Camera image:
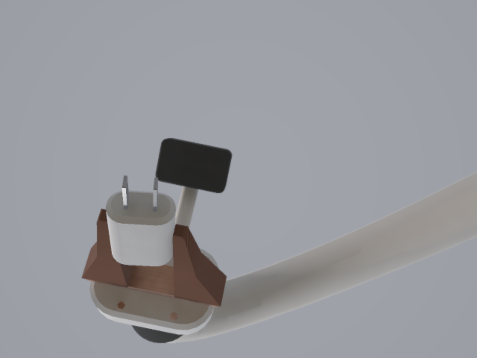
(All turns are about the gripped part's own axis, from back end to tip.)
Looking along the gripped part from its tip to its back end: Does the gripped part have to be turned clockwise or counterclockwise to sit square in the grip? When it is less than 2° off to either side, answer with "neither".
clockwise
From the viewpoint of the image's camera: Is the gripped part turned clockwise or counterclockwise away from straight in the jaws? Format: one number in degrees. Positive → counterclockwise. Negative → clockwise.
9.7
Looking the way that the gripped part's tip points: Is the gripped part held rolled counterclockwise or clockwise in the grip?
clockwise
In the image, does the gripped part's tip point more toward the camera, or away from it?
toward
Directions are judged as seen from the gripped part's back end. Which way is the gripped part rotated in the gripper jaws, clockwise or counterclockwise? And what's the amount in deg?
9.7° clockwise
